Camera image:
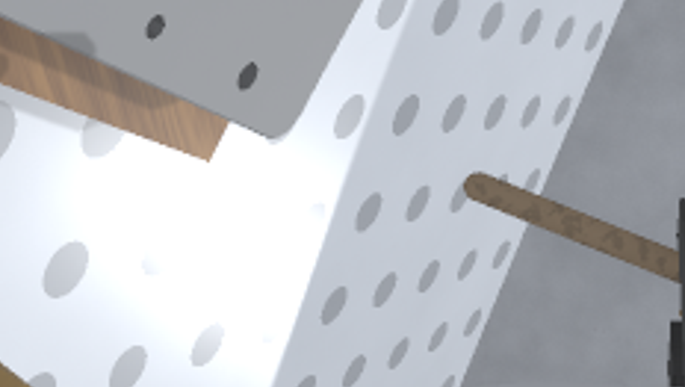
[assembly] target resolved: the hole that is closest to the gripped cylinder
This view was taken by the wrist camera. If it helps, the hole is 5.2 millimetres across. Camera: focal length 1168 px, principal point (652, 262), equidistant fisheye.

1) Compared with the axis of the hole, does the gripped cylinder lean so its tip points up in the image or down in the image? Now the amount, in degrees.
down, 6°
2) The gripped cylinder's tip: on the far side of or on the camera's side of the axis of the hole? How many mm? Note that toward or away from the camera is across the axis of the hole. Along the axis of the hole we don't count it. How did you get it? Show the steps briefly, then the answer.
Tip at (465, 181), hole at (247, 76)
Gap along the axis ≈ 44.9 mm
Pushed straight in, it lands at (255, 70)
Its miss has a component of 4.3 px away from the camera
Scale that way ≈ 3.1 px/mm
Offset = 4.3 / 3.1 = 1.4 mm
So: far side, 1.4 mm
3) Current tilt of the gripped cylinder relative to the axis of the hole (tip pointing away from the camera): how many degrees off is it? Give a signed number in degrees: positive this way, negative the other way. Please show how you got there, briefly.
If it were straight, the gripped cylinder would be seen about 68° from end-on
It's seen about 78° from end-on
Its rear end leans 78 - 68 = 10° away from the camera, so its tip points towards the camera
So: -10
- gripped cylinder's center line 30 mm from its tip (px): (639, 251)
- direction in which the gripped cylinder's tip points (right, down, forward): [-0.93, -0.37, 0.04]
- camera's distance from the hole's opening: 20.6 cm
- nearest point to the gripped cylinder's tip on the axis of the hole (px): (457, 188)
